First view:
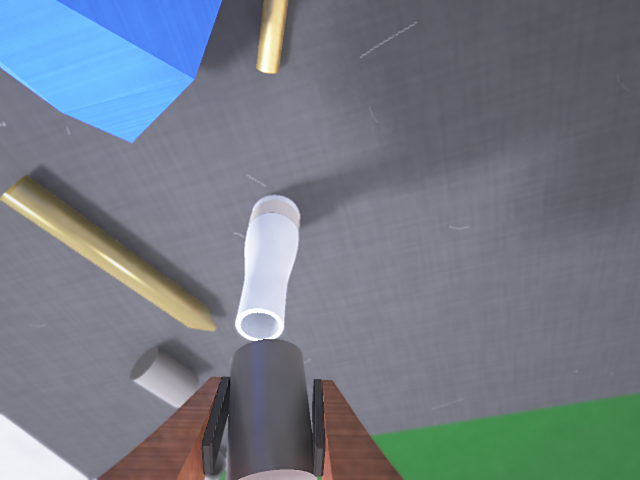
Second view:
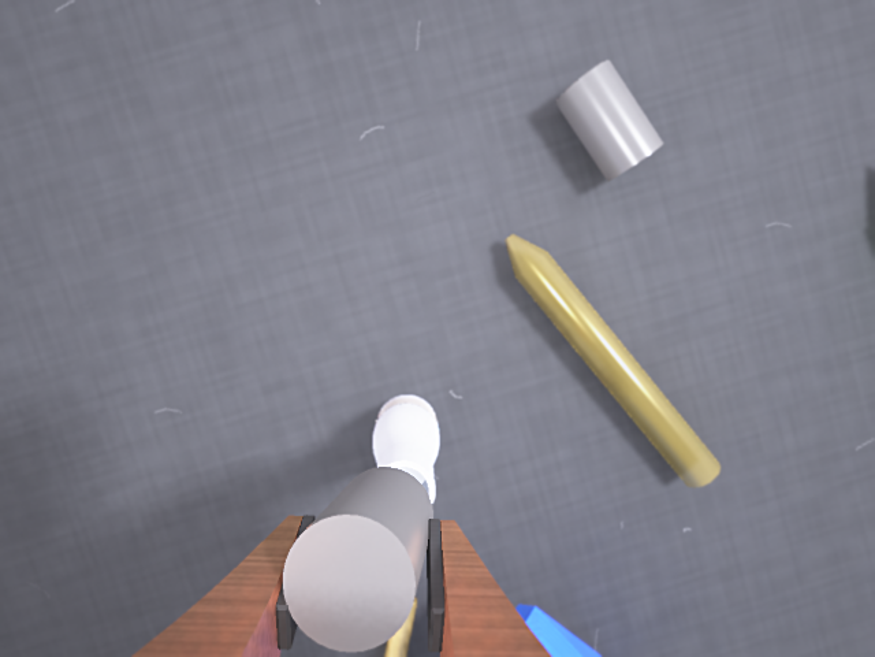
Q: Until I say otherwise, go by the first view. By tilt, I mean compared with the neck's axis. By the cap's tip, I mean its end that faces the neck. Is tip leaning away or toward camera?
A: toward
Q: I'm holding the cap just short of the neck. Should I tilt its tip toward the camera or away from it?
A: Away from the camera.
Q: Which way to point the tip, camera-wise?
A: Away from the camera.
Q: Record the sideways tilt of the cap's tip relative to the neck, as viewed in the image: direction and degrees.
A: Left, 8°
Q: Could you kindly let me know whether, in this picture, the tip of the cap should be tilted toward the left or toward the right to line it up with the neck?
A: The tip should be tilted toward the right.
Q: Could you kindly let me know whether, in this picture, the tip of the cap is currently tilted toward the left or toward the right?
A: The tip is tilted toward the left.
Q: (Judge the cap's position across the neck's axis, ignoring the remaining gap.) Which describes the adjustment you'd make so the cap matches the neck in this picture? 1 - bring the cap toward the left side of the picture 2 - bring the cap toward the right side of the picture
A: 1
